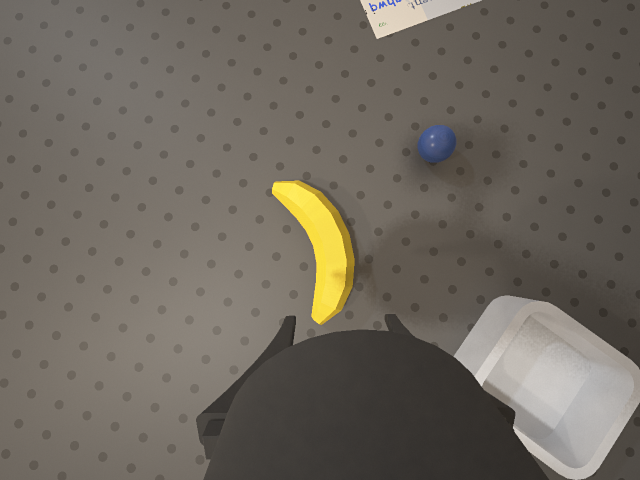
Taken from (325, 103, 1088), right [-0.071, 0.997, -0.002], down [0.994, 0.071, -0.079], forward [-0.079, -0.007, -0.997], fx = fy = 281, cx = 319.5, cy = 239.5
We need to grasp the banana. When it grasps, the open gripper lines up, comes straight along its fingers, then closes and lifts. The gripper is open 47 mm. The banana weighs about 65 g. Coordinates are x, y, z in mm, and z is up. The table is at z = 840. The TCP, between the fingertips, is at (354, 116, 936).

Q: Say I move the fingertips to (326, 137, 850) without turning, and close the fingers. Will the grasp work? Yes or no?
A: No

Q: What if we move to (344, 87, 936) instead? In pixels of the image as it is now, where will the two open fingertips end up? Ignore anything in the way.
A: (244, 295) and (332, 294)

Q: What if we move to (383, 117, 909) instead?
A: (298, 358) and (375, 357)
